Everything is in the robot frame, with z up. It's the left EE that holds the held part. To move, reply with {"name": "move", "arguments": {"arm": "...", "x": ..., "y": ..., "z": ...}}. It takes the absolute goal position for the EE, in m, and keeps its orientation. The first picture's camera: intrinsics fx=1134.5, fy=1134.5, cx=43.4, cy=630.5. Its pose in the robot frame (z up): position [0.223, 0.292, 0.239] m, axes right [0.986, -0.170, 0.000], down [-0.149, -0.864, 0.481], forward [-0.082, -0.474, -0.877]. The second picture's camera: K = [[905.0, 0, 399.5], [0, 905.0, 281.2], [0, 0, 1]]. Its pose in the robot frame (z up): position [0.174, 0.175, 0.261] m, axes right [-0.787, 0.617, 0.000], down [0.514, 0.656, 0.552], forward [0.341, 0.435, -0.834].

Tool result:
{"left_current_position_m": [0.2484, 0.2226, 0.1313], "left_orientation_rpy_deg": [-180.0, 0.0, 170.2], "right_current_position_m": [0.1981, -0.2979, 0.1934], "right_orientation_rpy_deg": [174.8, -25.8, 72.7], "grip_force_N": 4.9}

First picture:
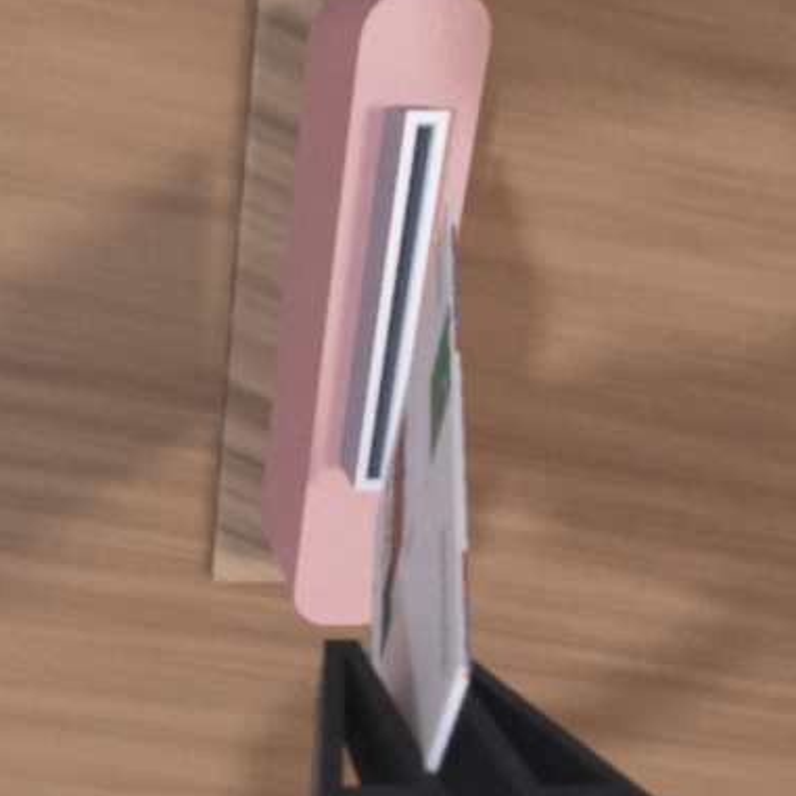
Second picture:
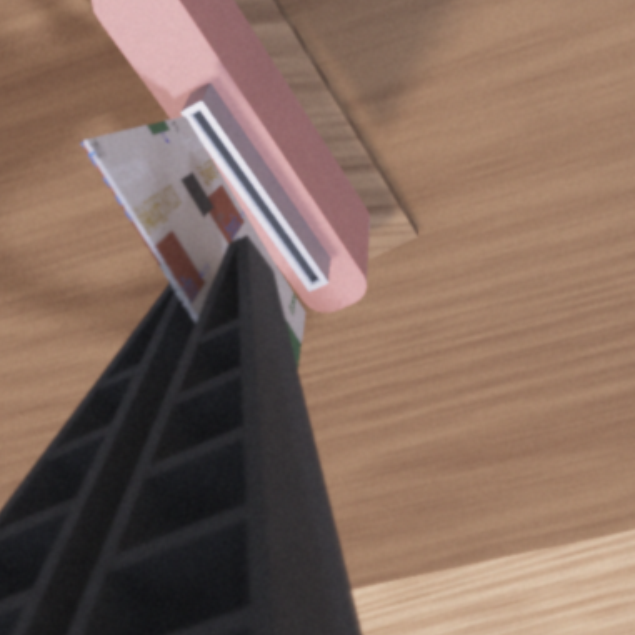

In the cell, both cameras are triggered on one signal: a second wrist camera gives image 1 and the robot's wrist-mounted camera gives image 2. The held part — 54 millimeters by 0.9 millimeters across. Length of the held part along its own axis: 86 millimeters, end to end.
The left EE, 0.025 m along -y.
{"name": "move", "arguments": {"arm": "left", "x": 0.2484, "y": 0.1976, "z": 0.1313}}
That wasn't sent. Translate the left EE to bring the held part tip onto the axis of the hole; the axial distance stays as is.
{"name": "move", "arguments": {"arm": "left", "x": 0.2514, "y": 0.2271, "z": 0.1313}}
